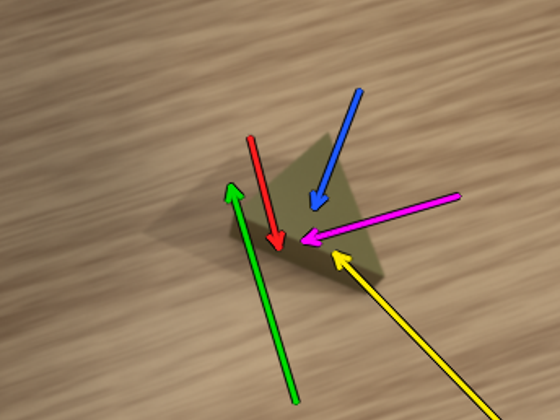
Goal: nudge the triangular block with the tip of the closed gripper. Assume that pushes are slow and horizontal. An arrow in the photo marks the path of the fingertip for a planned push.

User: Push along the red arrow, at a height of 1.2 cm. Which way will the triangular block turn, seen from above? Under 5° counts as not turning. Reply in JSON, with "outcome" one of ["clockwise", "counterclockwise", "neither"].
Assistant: {"outcome": "counterclockwise"}
